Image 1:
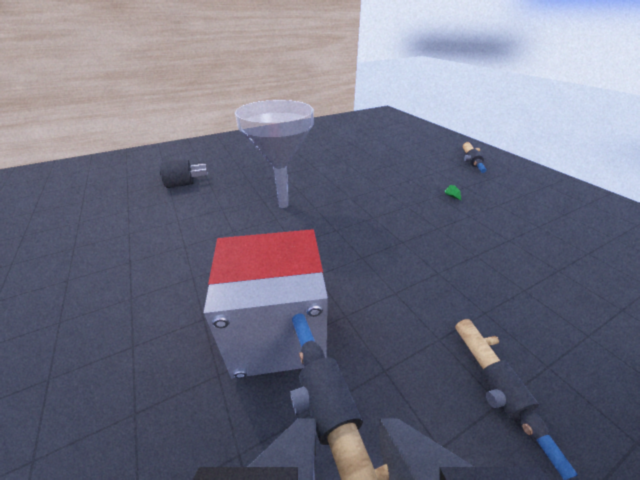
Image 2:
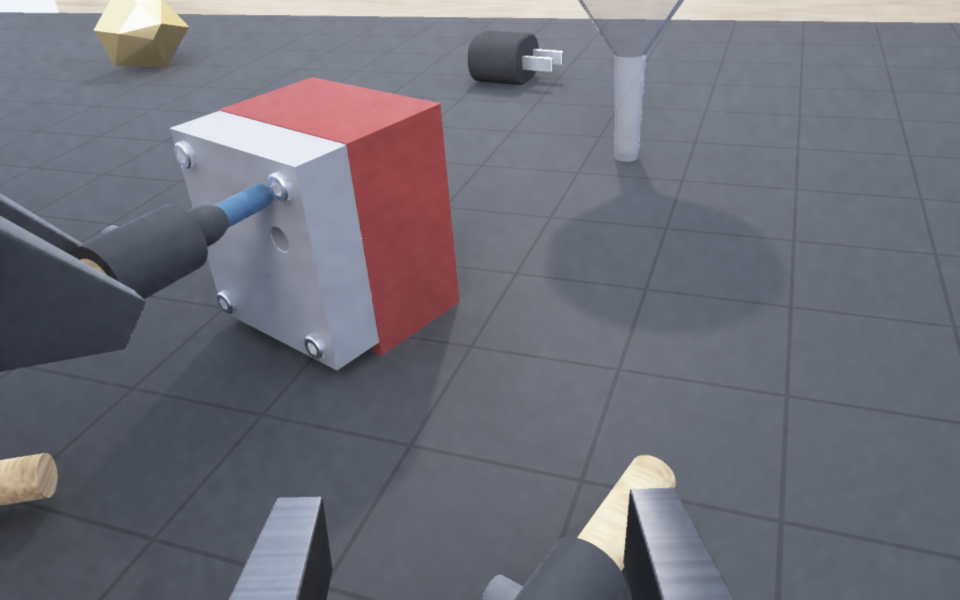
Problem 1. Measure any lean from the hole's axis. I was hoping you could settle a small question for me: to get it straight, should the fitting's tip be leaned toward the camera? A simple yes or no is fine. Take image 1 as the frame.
Yes
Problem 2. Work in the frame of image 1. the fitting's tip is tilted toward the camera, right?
no
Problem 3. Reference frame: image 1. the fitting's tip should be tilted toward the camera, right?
yes
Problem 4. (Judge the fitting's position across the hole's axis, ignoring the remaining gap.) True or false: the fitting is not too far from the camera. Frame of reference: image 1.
True
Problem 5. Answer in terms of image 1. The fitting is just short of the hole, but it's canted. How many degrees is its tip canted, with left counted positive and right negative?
+12°
